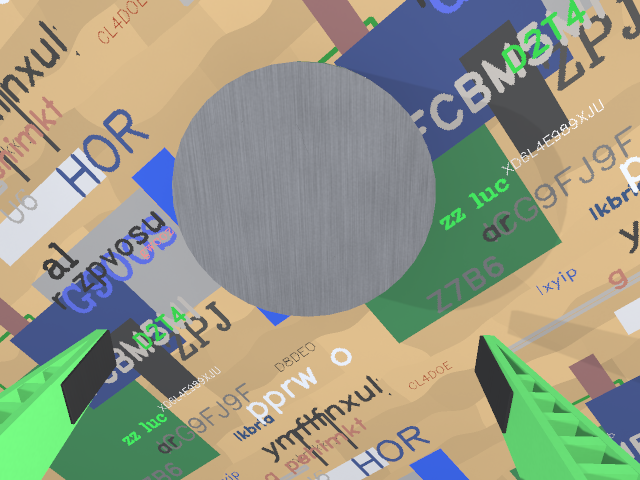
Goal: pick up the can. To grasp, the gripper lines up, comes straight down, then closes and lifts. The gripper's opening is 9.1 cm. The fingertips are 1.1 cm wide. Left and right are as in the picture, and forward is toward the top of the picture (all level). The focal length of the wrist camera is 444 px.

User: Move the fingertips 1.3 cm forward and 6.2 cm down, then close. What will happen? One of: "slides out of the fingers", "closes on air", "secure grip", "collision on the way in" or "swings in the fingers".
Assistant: secure grip

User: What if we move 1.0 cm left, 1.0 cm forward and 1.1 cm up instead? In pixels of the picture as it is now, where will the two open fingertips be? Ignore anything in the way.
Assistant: (40, 337) and (452, 343)

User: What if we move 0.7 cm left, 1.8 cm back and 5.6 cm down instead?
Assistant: (171, 299) and (408, 302)
